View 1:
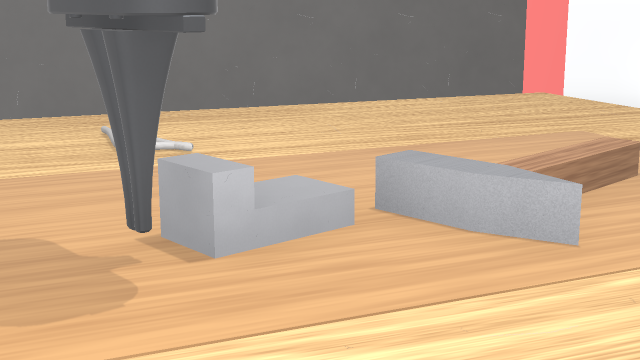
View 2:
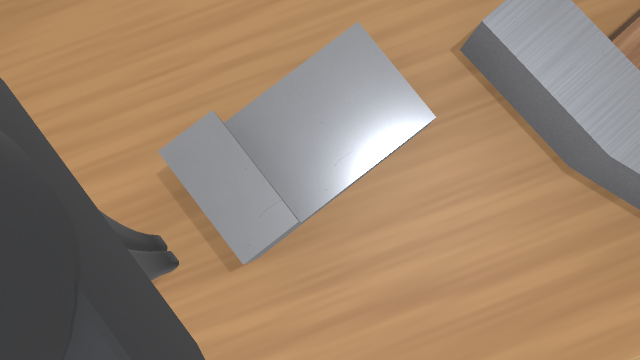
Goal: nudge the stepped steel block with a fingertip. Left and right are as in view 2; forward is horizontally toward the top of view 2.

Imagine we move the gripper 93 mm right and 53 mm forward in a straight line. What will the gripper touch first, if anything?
The stepped steel block
